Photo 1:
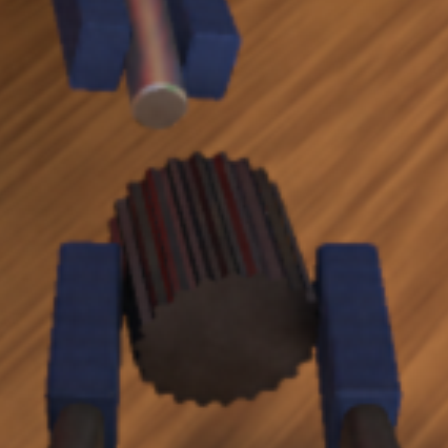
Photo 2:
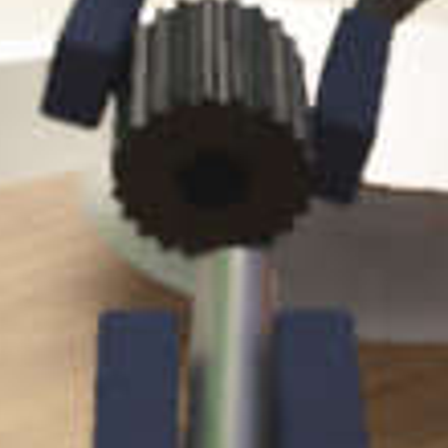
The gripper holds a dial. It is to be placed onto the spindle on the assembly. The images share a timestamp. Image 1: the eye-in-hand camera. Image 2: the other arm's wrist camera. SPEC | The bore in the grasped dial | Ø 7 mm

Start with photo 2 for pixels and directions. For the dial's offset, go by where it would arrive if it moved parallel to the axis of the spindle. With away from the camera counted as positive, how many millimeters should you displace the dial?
-2.4 mm

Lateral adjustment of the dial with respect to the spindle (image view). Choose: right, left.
Right

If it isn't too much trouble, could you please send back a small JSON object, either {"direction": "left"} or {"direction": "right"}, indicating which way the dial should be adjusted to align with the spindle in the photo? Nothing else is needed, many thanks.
{"direction": "right"}

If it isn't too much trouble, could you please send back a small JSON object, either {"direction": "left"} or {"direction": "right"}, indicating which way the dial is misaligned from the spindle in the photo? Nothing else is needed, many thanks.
{"direction": "left"}

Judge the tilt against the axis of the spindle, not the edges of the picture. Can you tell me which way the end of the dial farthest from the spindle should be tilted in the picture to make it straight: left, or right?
Right

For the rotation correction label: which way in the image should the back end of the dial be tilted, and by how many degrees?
Right, 3°

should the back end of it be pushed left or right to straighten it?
right
